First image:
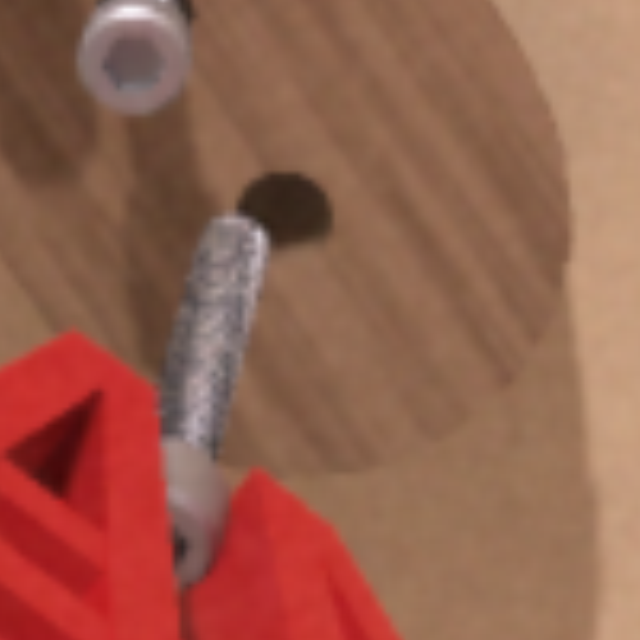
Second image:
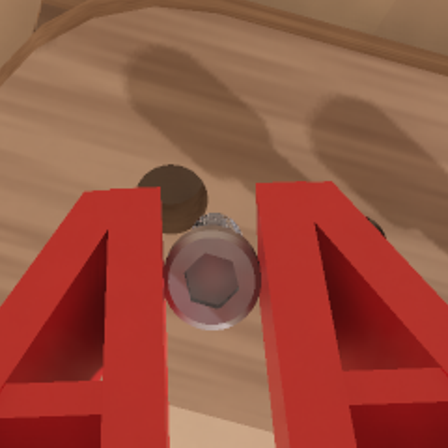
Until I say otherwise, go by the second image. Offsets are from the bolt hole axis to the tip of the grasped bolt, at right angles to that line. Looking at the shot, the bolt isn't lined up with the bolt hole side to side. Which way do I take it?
Left

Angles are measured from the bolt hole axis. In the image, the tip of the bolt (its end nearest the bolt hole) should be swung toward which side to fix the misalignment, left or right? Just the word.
left

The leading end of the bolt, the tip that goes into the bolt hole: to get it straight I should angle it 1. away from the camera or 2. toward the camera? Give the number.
2

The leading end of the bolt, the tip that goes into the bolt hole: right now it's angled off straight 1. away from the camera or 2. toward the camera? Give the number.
1
